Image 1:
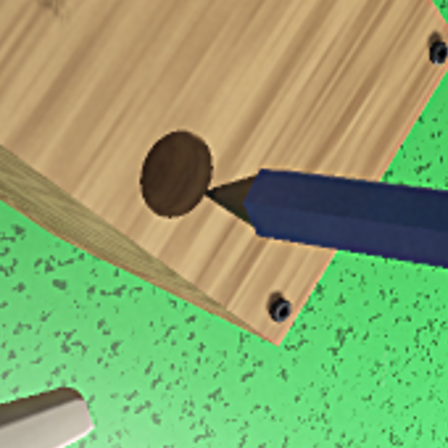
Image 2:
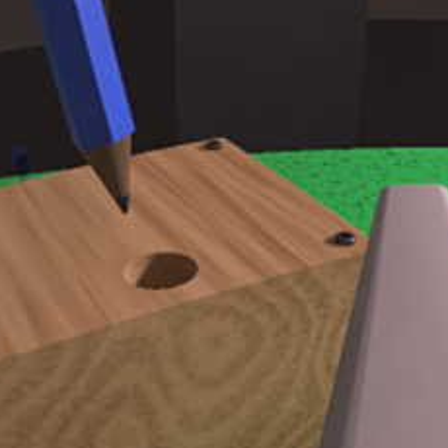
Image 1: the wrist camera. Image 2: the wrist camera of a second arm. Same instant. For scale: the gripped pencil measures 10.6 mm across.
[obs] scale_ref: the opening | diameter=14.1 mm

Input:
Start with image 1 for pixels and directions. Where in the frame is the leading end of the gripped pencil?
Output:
(208, 193)
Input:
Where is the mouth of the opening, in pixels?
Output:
(177, 174)
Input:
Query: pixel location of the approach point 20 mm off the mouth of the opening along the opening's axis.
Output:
(267, 212)
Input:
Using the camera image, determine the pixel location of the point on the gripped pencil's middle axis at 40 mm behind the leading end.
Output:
(413, 223)
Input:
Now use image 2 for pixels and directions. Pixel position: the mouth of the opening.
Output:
(160, 270)
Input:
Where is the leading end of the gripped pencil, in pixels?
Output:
(125, 212)
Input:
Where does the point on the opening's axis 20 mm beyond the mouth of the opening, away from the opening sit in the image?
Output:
(155, 171)
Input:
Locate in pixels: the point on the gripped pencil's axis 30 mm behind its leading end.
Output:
(78, 46)
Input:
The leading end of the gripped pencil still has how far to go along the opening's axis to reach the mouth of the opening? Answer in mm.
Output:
14.7 mm
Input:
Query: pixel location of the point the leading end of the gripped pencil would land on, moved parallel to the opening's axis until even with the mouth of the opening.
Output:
(131, 285)
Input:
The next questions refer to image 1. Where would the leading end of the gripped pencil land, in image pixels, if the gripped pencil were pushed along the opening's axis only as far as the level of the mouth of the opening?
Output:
(141, 165)
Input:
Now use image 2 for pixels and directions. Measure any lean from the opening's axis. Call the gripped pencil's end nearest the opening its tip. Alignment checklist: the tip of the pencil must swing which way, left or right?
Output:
left
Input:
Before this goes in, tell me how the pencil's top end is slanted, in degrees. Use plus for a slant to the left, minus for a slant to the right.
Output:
+11°
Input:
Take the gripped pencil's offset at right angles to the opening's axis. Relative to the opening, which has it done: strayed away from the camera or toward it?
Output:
toward
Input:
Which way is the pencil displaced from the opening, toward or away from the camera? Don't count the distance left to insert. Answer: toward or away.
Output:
toward
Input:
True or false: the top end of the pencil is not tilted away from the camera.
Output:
False
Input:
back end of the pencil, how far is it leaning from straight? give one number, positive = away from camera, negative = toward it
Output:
+4°
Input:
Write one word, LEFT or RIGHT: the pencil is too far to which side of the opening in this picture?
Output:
LEFT
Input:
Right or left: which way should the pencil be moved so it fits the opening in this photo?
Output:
right
